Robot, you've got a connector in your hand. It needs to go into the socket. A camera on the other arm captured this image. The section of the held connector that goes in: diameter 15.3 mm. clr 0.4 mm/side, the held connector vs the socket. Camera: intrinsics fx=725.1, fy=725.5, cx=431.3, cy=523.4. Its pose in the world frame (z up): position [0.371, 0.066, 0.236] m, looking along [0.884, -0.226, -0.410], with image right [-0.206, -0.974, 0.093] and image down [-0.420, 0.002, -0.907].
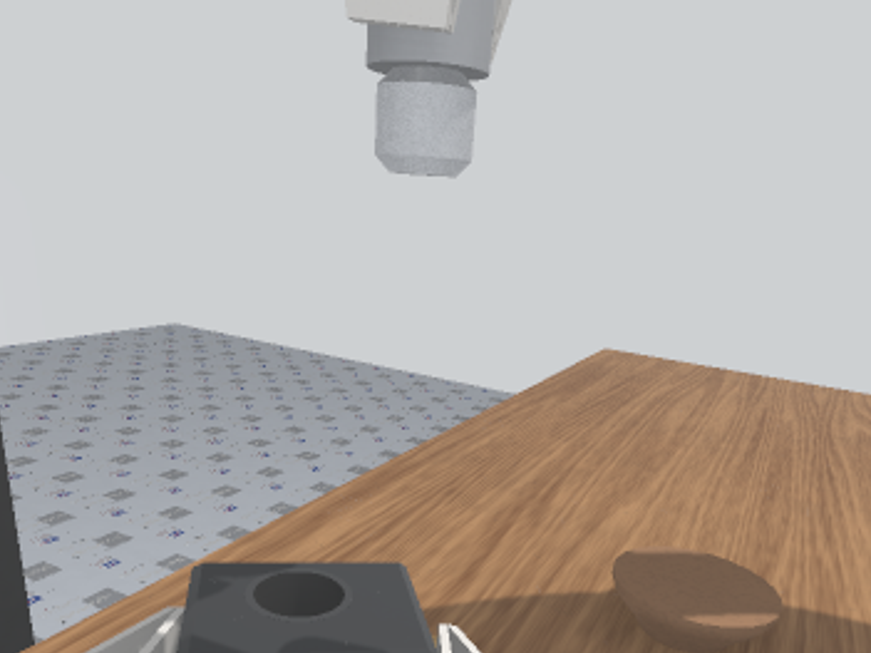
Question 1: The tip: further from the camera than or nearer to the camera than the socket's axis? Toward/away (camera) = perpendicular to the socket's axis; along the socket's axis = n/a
Further

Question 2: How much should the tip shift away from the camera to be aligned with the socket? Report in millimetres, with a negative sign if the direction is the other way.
-14

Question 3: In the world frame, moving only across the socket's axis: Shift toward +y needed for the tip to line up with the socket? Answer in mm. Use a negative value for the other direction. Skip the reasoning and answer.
18

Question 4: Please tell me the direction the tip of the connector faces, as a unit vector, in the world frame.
[0.00, -0.03, -1.00]

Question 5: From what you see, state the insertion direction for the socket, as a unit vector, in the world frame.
[0.00, 0.01, -1.00]

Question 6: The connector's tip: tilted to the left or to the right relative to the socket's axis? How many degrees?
Right, 2.2°

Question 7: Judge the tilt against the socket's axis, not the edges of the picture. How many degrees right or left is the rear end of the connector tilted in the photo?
2.2° left.

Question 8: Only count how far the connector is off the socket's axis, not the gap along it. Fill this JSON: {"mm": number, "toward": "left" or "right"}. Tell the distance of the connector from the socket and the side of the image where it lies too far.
{"mm": 16, "toward": "right"}

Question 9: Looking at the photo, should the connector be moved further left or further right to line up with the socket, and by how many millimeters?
Further left, 16 mm
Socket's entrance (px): (299, 593)
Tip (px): (422, 174)
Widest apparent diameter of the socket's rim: 91 px
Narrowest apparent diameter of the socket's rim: 45 px
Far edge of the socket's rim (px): (303, 572)
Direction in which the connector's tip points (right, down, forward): [-0.06, 0.91, 0.41]
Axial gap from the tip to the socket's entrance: 70 mm
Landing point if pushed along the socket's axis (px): (388, 563)
